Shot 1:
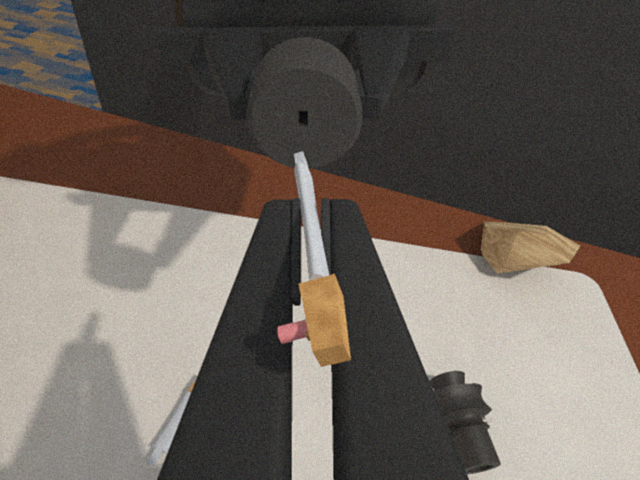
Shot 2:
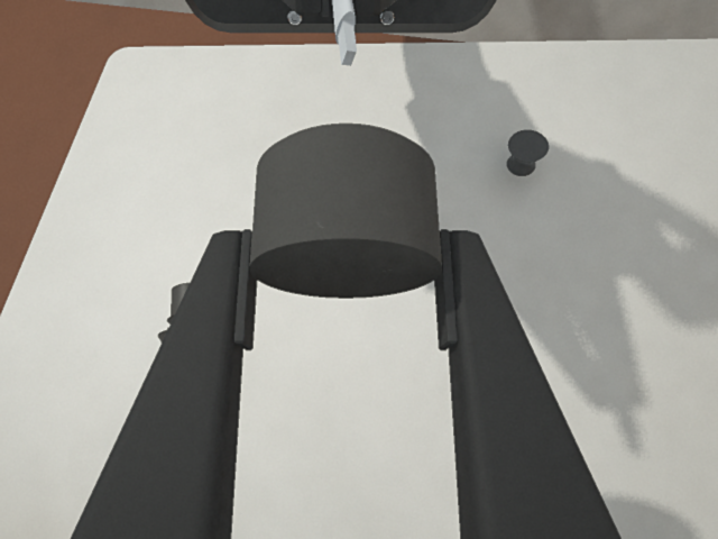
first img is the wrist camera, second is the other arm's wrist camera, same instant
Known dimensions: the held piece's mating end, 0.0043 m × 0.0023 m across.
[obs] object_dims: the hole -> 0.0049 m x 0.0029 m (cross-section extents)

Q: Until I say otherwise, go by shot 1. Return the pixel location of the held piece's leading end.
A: (300, 159)
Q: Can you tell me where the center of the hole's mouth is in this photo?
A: (303, 118)
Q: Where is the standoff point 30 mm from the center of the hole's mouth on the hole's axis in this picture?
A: (301, 173)
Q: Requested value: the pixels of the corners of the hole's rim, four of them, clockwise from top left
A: (298, 110), (307, 110), (307, 125), (298, 125)
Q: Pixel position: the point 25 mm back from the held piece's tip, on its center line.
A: (310, 222)
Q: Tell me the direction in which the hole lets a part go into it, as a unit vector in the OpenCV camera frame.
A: [0.00, -0.68, 0.73]
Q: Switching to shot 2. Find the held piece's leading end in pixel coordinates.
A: (349, 58)
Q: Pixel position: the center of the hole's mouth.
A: (347, 168)
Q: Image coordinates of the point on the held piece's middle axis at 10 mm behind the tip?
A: (344, 23)
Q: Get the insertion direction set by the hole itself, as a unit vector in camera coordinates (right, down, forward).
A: [0.00, 0.95, -0.32]
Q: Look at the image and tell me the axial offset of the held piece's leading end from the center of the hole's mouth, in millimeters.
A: 26
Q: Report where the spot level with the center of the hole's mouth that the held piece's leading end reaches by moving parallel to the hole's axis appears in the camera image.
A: (349, 163)
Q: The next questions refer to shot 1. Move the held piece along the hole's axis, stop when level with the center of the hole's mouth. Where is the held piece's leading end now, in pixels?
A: (302, 112)
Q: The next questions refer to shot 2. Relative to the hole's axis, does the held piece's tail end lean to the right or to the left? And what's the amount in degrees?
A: 6° left
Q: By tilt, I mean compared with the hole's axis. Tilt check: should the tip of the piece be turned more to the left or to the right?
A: left
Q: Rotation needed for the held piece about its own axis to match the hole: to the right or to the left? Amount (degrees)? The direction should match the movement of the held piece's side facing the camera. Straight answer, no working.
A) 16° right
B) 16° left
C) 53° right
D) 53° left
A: B
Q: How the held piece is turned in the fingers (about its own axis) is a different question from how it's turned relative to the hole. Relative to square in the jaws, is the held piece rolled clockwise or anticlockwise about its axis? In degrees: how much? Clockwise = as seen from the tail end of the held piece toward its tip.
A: 16° anticlockwise
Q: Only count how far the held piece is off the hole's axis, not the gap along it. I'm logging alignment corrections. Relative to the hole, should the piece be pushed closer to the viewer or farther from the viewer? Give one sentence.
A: It should be pushed farther from the viewer.
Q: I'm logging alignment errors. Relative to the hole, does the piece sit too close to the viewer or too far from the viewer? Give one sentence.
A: It sits too close to the viewer.
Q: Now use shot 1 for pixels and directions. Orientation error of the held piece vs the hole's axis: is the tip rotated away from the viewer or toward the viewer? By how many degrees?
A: 0°
